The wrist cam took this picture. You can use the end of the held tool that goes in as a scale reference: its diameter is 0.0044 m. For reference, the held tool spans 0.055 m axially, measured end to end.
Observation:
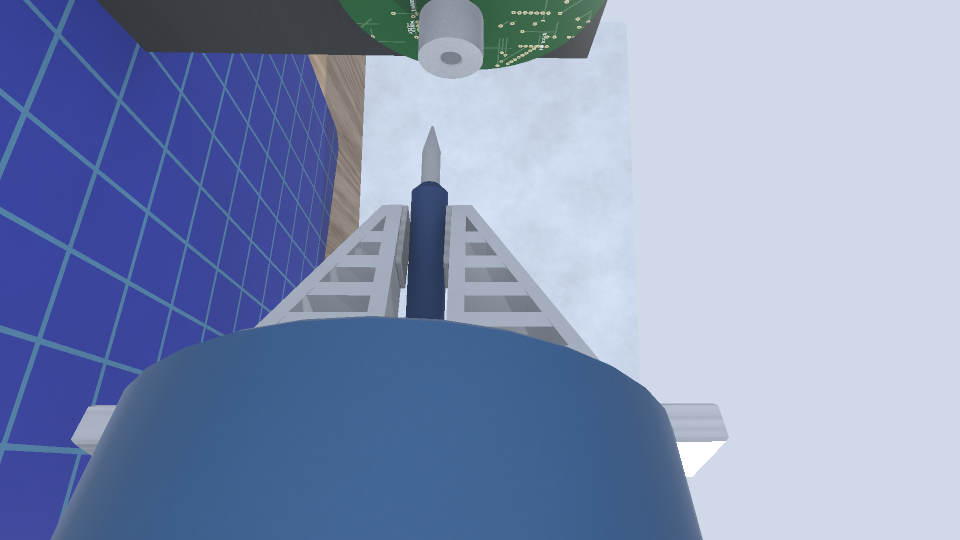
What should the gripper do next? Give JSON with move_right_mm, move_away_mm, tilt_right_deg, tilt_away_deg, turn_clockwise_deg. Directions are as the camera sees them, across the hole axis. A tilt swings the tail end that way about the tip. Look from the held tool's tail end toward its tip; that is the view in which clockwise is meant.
{"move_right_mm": 4.0, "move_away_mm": 0.9, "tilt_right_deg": 0, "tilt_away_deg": 1, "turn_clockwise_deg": 0}
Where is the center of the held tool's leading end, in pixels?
(432, 126)
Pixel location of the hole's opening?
(450, 59)
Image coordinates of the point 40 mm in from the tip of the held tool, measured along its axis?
(426, 290)
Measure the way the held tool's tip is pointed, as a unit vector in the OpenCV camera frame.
[0.01, -0.97, 0.24]
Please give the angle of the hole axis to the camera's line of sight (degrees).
54.2°
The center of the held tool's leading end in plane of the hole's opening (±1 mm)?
no
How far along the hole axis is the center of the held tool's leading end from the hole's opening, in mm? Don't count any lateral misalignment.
19.3 mm
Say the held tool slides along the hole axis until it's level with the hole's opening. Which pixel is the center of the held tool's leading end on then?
(434, 56)
